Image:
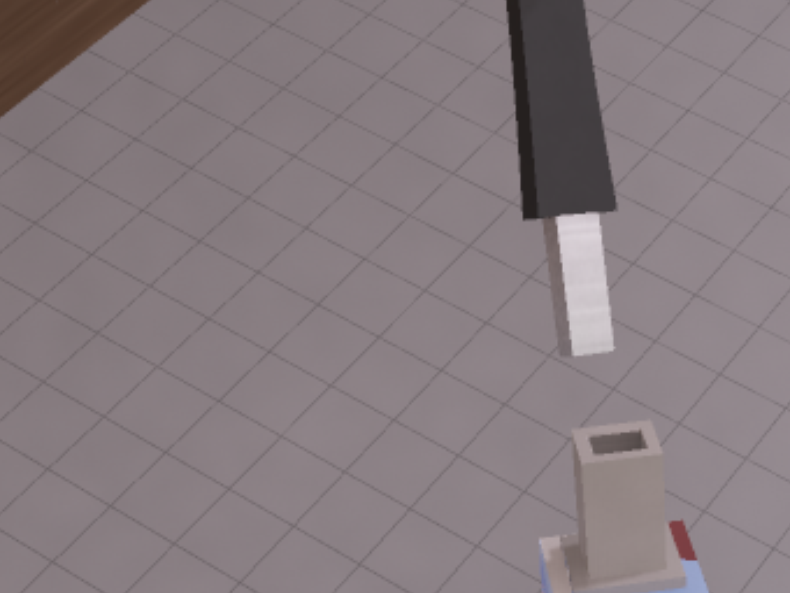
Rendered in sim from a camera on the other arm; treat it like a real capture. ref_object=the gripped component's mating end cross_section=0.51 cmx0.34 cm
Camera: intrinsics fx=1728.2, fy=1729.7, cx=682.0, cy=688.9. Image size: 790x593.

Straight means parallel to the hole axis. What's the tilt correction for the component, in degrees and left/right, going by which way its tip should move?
4° left
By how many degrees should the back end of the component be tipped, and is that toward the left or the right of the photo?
4°, toward the right.
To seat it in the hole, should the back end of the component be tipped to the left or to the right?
right
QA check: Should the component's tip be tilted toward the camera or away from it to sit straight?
The tip should be tilted 26° away from the camera.
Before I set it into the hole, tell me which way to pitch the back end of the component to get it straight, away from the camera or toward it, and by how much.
Toward the camera by 26°
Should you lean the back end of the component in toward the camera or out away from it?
toward
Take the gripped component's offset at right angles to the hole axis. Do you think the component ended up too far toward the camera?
No
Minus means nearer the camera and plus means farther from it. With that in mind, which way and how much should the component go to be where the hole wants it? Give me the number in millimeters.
-3 mm
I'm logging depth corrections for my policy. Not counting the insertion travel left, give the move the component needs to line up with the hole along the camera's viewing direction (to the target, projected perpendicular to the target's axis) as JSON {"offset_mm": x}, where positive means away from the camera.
{"offset_mm": -3}
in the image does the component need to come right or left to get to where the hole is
right
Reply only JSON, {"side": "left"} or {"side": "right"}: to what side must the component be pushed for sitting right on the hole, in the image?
{"side": "right"}
